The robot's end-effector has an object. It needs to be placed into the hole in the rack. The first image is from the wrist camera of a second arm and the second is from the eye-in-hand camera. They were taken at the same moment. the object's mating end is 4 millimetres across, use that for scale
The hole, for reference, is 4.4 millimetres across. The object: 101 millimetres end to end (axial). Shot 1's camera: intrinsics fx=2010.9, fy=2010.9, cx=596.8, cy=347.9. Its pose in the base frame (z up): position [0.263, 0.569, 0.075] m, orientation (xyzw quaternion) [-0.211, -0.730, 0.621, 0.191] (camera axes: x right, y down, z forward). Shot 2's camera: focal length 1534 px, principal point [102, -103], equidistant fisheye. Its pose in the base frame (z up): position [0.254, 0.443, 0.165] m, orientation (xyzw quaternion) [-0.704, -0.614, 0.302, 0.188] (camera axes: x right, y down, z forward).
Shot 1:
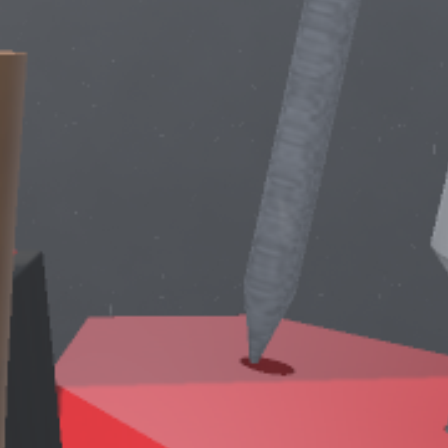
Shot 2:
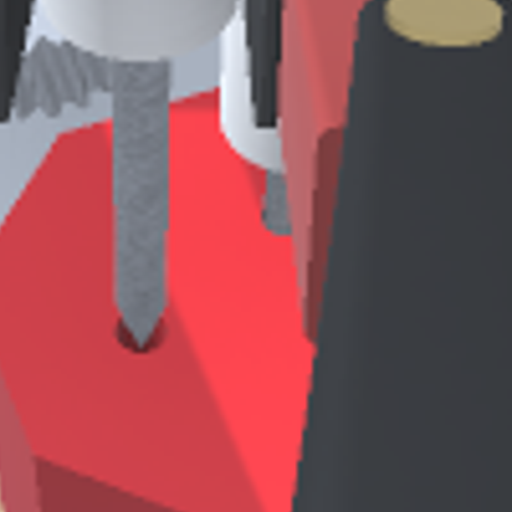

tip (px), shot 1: [253, 362]
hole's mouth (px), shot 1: [267, 365]
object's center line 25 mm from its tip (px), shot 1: [322, 45]
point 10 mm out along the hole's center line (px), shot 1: [294, 242]
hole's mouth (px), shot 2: [141, 331]
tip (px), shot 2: [141, 341]
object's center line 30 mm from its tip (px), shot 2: [140, 98]
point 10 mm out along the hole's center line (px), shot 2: [141, 260]
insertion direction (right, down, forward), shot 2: [0.02, 0.76, 0.64]
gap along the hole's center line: 0.1 mm
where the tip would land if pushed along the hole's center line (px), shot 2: [141, 342]
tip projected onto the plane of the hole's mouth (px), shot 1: [253, 364]
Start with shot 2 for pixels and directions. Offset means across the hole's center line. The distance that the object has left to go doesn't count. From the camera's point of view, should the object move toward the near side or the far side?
Toward the far side.
